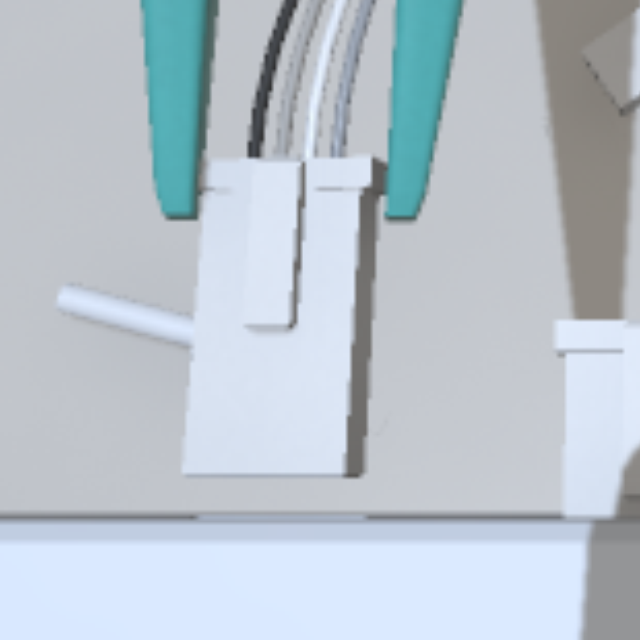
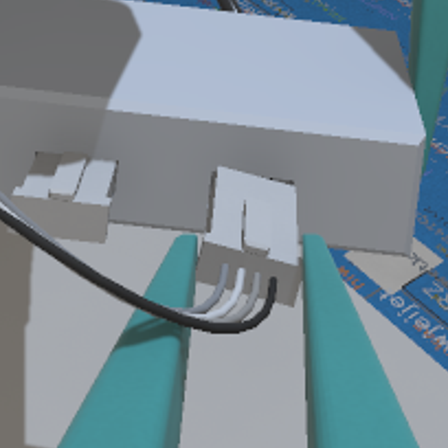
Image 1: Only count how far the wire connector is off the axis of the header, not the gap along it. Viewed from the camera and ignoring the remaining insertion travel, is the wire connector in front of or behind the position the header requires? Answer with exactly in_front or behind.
in_front
